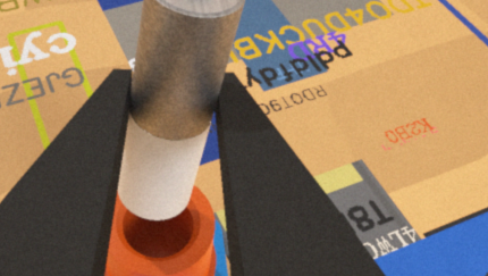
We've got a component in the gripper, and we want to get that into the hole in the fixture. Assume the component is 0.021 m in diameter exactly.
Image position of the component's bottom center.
(153, 189)
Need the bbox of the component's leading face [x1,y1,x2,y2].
[117, 161, 190, 220]
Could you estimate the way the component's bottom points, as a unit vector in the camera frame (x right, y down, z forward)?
[-0.14, 0.72, 0.68]
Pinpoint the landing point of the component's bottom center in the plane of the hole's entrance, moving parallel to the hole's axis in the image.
(154, 212)
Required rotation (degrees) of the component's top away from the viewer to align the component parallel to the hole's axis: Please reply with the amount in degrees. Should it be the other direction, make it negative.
-5
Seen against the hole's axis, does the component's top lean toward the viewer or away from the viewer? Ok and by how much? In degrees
Away, 5°
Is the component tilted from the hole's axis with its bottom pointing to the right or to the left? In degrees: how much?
Left, 8°
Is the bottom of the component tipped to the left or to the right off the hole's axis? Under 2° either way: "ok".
Left
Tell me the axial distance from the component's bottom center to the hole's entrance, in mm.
12.6 mm
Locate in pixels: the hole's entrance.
(158, 221)
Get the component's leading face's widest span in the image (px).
73 px
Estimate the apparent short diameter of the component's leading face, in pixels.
59 px
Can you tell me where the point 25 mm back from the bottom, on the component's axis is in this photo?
(166, 131)
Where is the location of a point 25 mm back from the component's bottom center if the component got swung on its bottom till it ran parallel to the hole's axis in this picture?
(153, 137)
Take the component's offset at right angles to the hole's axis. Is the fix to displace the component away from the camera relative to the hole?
No
